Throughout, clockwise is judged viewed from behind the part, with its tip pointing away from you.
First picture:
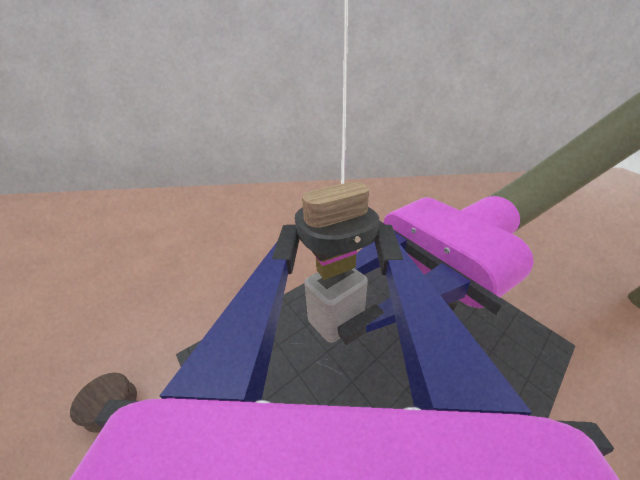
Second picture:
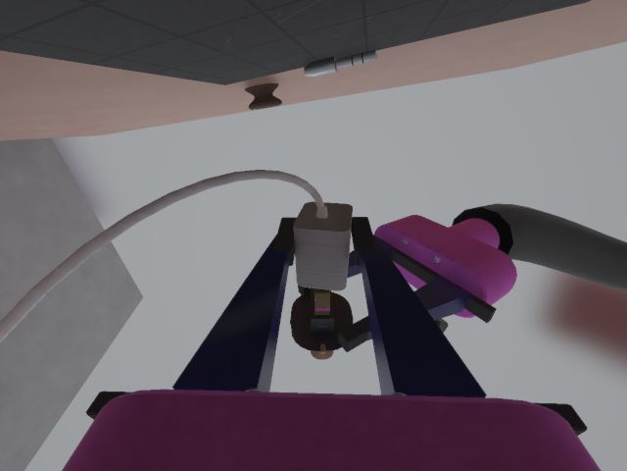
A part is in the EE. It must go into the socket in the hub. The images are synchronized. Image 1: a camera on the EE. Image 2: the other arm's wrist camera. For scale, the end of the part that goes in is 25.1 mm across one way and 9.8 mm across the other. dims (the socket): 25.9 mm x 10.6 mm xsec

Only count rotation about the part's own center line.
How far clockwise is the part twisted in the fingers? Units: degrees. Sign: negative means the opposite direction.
-30
